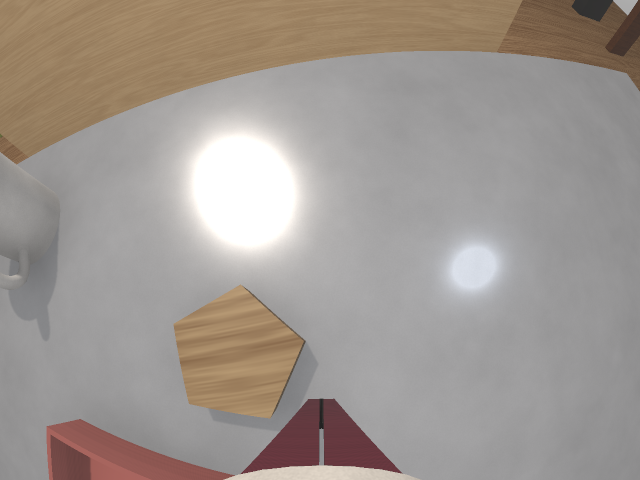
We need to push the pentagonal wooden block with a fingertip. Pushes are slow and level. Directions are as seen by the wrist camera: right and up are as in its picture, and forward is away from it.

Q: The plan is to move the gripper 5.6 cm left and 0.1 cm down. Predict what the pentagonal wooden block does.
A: It slides, and turns clockwise by about 45° (seen from above).

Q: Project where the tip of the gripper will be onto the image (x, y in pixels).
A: (216, 398)

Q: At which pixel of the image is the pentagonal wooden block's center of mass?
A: (238, 354)

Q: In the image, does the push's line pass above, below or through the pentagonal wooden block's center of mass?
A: Below it
